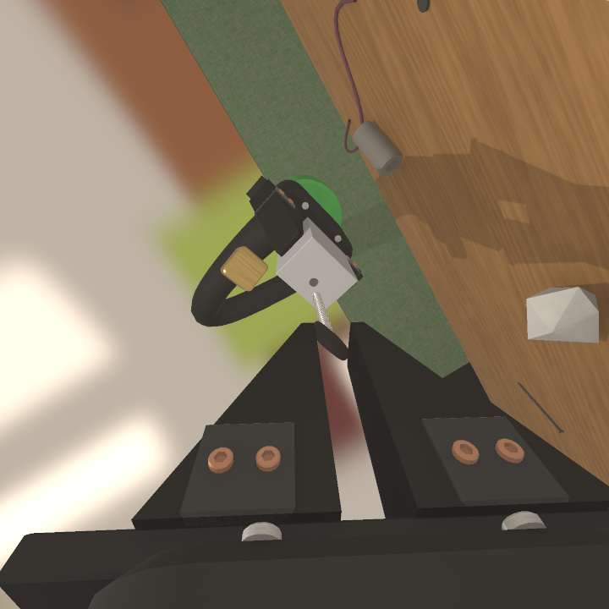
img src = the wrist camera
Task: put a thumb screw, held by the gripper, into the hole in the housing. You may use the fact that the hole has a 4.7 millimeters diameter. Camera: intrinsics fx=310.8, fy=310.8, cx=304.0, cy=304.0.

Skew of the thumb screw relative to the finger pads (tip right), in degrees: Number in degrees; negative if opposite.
-3
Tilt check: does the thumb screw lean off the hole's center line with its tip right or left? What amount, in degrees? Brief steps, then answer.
Tip at [316, 295]
30 mm back along its center line: [327, 331]
If it were straight, that would be at [322, 332]
The difference has a component of 4.9 px right
At about 2.85 px/mm, that's 4.9 / 2.85 = 1.7 mm
Its back end leans asin(1.7 / 30) = 3° that way, so its tip points left
Answer: 3° left
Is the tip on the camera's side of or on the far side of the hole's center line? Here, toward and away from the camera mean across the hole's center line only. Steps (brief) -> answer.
Tip at [316, 295], hole at [313, 282]
Gap along the axis ≈ 23.1 mm
Pushed straight in, it lands at [312, 276]
Its miss has a component of 6.5 px towards the camera
Scale that way ≈ 1.83 px/mm
Offset = 6.5 / 1.83 = 3.6 mm
Answer: Camera's side
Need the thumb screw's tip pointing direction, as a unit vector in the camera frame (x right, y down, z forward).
[-0.10, -0.44, 0.89]
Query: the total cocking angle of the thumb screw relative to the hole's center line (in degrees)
3
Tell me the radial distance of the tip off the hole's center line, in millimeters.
3.5
